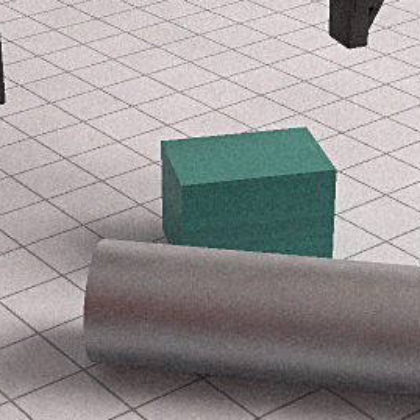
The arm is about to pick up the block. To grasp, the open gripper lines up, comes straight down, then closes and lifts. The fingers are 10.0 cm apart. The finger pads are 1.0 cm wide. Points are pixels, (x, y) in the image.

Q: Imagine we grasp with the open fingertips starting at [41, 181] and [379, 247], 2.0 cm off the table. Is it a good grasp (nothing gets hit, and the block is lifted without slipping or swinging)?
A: No.
